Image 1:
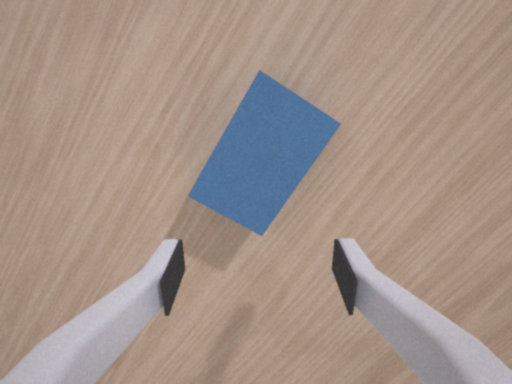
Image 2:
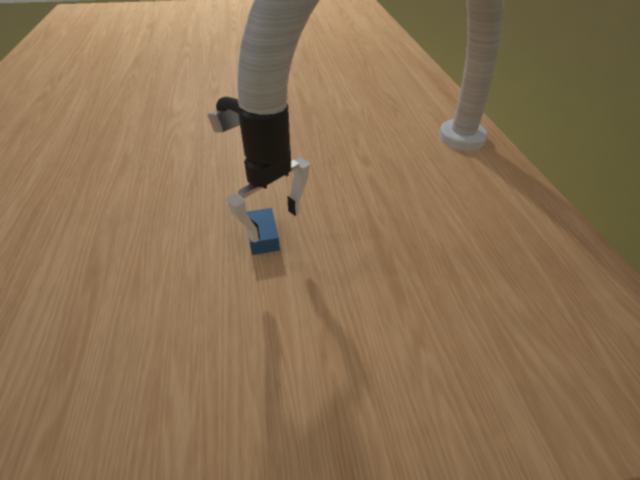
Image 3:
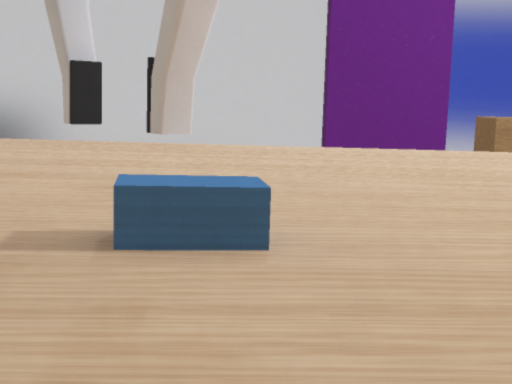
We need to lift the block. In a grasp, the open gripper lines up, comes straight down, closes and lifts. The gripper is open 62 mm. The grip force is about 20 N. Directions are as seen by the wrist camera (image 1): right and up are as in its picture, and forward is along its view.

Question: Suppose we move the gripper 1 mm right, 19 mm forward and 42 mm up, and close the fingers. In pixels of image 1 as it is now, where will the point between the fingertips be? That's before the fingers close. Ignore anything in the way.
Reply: [259, 159]

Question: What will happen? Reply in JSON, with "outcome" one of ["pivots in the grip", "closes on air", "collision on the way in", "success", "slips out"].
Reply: {"outcome": "success"}

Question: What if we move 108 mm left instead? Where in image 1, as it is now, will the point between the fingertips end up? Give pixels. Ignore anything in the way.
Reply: [0, 254]

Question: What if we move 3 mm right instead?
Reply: [265, 254]
